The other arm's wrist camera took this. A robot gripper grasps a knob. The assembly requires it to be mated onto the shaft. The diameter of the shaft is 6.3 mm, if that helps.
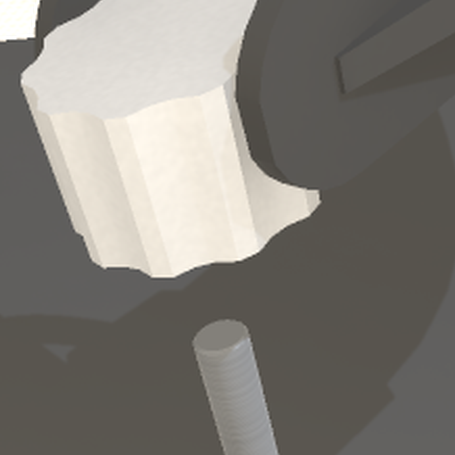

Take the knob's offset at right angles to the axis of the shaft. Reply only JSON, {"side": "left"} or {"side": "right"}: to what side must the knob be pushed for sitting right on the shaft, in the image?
{"side": "left"}

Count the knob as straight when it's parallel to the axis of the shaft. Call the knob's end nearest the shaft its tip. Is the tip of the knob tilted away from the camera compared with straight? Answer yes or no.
yes

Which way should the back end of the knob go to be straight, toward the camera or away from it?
Away from the camera, by 3.7°.

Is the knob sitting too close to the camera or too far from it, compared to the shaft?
Too close

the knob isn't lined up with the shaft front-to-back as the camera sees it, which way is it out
forward, toward the camera

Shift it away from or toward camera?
Away
